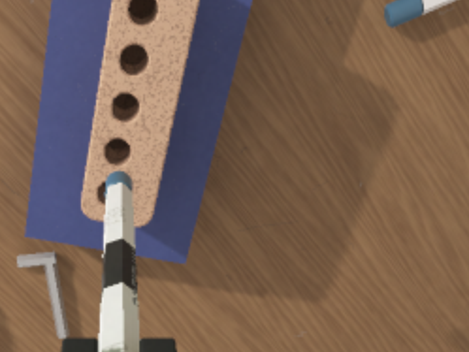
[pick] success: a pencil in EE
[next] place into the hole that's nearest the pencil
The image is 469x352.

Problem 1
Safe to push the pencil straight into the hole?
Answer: Yes. It's lined up and straight, so guide it straight in.
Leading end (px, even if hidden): x=119, y=183
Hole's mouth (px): x=117, y=152
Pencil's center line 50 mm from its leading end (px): x=119, y=238
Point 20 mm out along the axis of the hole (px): x=117, y=167

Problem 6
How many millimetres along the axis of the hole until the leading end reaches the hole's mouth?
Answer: Unclear at this size: probably 22 to 51 mm. A closer look would settle it.
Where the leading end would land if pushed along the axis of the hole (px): x=118, y=153
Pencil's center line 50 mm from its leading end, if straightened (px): x=119, y=238
